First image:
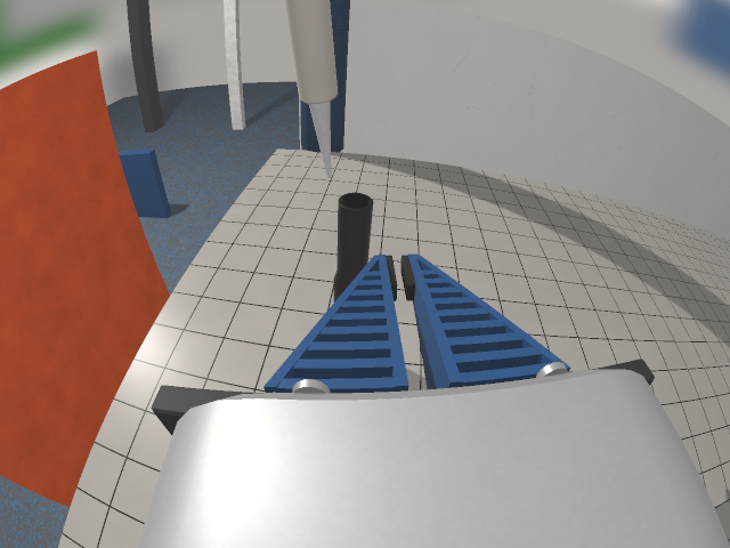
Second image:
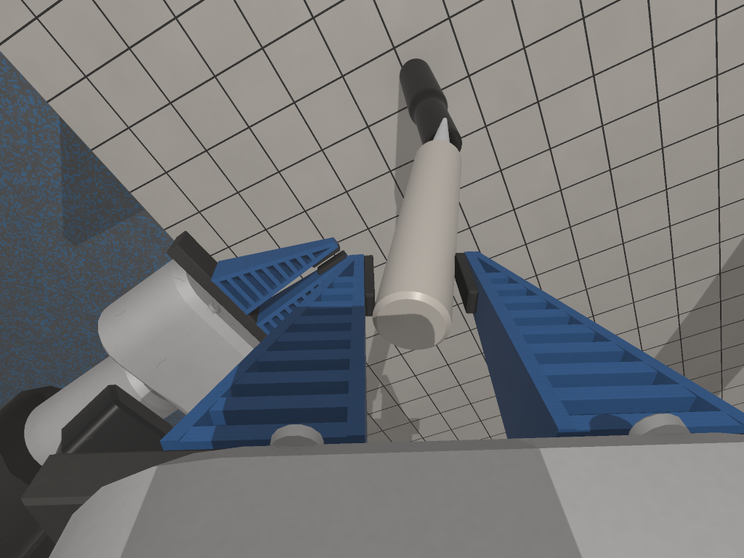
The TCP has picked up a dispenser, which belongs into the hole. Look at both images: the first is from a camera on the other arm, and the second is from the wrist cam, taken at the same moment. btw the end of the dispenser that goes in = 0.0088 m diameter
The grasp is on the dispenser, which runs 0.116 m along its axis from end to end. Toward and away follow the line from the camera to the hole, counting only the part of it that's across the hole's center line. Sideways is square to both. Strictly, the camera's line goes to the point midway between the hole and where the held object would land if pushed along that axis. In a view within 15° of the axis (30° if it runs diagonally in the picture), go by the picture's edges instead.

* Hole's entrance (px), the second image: [443, 146]
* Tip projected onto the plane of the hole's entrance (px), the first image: [329, 193]
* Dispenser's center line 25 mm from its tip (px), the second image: [440, 144]
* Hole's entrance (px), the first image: [355, 200]
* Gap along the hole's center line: 8 mm
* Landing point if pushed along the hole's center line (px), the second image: [441, 113]
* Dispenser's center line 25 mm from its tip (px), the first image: [323, 130]
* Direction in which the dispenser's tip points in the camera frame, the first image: [0.04, 0.60, 0.80]
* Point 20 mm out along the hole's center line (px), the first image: [358, 160]
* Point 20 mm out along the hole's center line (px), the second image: [450, 165]
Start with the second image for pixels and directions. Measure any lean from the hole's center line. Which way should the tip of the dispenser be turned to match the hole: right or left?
Left
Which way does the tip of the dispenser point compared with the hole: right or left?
Right
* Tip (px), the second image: [444, 120]
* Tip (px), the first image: [329, 177]
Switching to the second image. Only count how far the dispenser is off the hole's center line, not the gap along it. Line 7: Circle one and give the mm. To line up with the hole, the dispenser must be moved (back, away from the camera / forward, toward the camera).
Back, away from the camera, 13 mm
